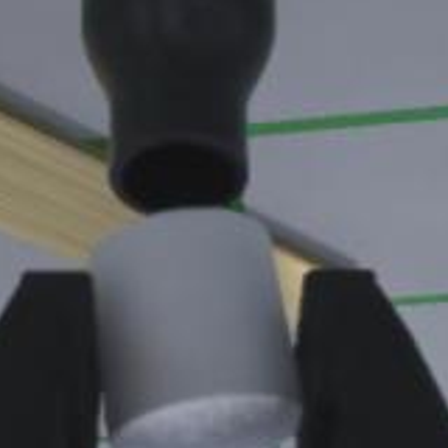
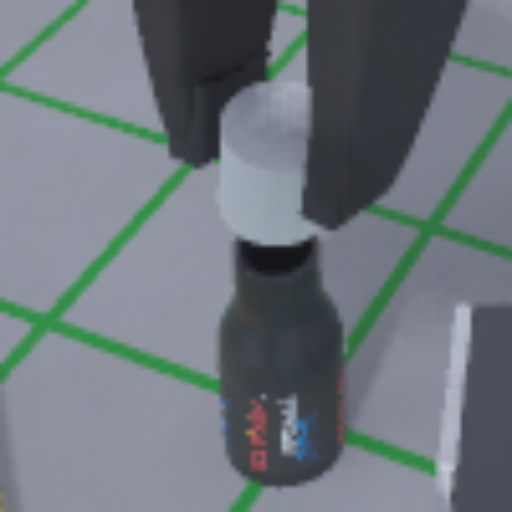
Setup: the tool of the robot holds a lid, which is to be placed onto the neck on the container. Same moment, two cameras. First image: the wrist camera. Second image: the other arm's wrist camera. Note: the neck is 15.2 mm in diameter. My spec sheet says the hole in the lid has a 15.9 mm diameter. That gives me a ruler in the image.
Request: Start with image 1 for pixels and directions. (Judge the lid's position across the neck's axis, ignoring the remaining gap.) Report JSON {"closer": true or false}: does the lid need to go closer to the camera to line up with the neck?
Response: {"closer": false}
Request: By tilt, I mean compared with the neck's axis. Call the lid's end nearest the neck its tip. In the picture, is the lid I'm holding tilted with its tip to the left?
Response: Yes
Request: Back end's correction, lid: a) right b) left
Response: b
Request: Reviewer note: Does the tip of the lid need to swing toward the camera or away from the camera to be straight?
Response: The tip needs to swing 5° away from the camera.
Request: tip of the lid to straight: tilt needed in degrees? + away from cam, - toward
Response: +5°
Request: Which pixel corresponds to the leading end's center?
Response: (177, 256)
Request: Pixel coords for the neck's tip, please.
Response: (178, 181)
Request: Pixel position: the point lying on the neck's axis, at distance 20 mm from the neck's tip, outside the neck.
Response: (178, 343)
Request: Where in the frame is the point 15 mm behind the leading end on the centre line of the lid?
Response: (200, 390)
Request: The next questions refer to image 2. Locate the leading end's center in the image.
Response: (276, 201)
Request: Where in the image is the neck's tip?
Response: (276, 247)
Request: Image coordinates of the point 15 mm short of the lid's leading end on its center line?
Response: (279, 143)
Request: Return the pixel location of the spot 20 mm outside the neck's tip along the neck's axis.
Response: (272, 159)
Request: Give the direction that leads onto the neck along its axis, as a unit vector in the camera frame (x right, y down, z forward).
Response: [-0.04, 0.83, 0.55]
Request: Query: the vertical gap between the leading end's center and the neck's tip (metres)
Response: 0.0101 m
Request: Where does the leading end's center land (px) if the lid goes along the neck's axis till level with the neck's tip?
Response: (278, 244)
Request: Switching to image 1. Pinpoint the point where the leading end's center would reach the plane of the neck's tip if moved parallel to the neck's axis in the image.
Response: (177, 176)
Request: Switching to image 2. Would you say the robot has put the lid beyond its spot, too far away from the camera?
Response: Yes
